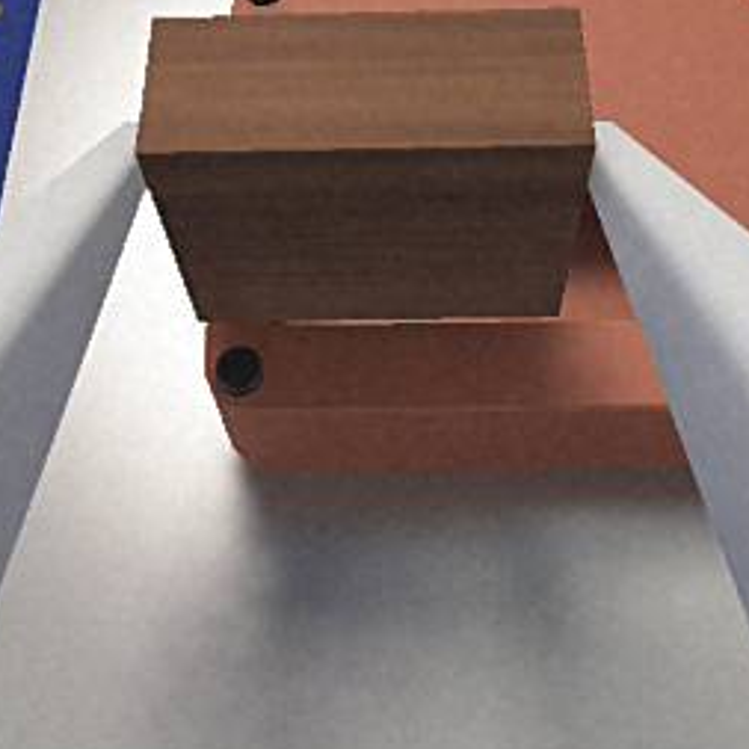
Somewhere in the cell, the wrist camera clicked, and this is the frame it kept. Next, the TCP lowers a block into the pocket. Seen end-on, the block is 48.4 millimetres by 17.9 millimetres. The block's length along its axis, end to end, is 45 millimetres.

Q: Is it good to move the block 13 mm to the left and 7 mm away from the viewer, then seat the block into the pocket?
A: No. That move goes the wrong way. Shift the block 13 mm to the right and 7 mm away from the viewer. Then push it straight in.
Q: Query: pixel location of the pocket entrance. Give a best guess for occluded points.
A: (465, 239)
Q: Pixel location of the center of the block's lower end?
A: (377, 258)
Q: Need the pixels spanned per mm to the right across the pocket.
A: 6.9
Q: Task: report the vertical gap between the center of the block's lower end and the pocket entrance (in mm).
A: 8 mm
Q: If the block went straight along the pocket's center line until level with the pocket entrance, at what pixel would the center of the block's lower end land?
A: (378, 282)
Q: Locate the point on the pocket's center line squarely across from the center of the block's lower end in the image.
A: (467, 214)
